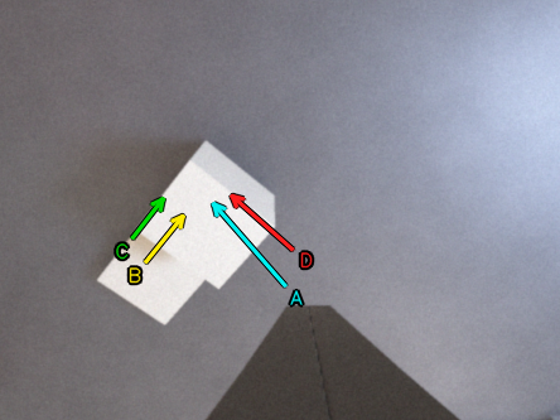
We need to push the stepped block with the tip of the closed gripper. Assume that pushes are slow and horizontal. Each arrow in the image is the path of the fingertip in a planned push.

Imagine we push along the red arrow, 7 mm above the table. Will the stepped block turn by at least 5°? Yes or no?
Yes
